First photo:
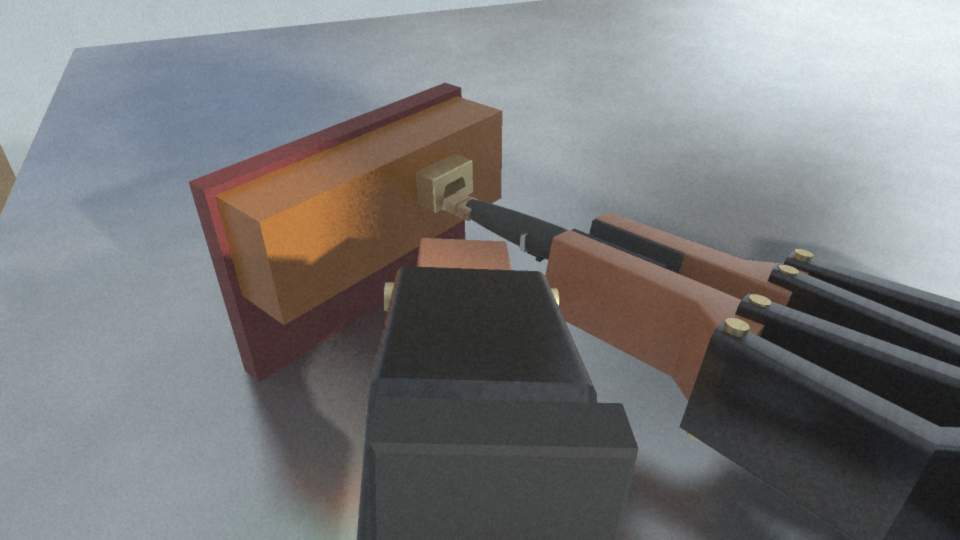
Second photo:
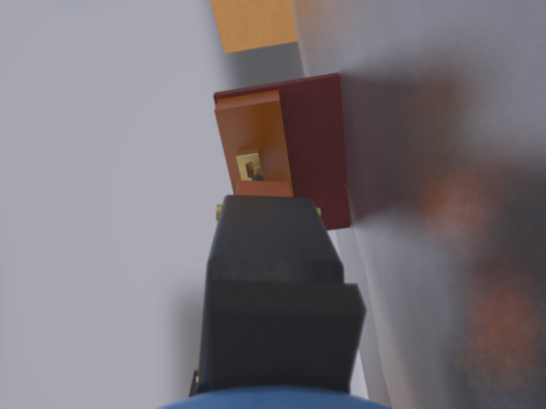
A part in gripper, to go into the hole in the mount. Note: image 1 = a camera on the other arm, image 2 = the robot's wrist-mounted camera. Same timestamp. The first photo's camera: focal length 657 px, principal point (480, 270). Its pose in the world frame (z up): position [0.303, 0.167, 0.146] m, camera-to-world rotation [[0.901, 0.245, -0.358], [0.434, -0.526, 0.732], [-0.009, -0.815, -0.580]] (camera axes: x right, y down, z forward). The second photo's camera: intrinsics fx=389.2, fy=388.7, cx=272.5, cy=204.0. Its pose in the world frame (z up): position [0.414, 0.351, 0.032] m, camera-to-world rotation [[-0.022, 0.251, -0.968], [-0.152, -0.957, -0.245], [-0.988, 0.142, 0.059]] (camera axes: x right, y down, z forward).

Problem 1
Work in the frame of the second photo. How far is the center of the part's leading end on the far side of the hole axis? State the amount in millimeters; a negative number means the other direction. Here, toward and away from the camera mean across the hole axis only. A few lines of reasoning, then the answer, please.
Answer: The second photo: tip at (257, 173), hole at (250, 170)
The first photo: tip at (451, 199), hole at (454, 186)
Let g be the gap along the axis, d the offset away from the second photo's camera, and s the offset to the right in the second photo
s ≈ 3.9 mm
In the second photo it looks 1.1 mm out along the axis: 0.42 g + 0.91 d - 0.02 s = 1.1
In the first photo it looks 0.6 mm out along the axis: 0.79 g - 0.56 d + 0.25 s = 0.6
Solving: g = 0.3 mm, d = 1.1 mm
=> 1.1
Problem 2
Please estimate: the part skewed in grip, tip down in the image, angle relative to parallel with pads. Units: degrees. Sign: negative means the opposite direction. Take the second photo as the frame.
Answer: 0
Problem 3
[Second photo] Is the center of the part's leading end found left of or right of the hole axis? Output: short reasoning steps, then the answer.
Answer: Tip at (257, 173), hole at (250, 170)
Gap along the axis ≈ 0.3 mm
Pushed straight in, it lands at (257, 172)
Its miss has a component of 7.6 px right
Scale that way ≈ 1.98 px/mm
Offset = 7.6 / 1.98 = 3.8 mm
=> Right
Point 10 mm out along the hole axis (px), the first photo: (479, 197)
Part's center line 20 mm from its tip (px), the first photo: (504, 222)
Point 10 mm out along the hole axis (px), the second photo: (249, 179)
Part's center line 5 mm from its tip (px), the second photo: (257, 177)
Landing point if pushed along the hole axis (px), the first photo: (450, 199)
